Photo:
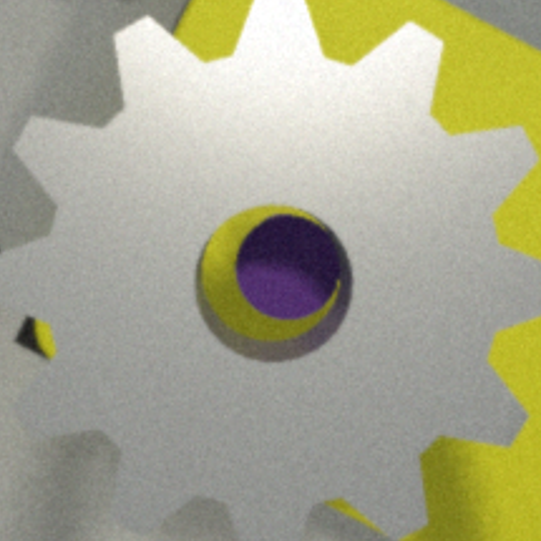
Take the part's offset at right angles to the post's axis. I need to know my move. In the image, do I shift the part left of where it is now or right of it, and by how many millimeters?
Right of it, 2 mm
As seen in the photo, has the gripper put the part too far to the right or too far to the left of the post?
It has put it too far to the left.
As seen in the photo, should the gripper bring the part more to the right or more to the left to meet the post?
It should bring it more to the right.
